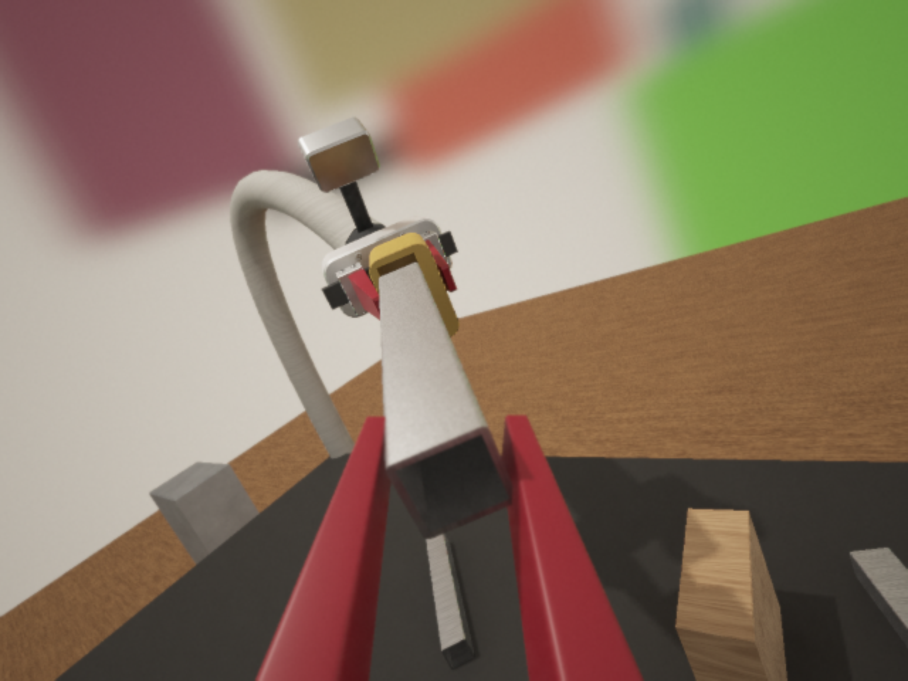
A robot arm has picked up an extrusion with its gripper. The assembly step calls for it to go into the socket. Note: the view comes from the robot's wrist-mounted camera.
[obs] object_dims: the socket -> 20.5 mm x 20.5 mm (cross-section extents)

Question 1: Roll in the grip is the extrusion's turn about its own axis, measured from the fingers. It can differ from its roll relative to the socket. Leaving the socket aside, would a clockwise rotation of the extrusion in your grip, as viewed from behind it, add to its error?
No
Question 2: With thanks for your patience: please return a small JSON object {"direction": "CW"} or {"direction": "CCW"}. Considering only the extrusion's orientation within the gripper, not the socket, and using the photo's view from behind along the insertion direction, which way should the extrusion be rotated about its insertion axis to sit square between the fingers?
{"direction": "CW"}
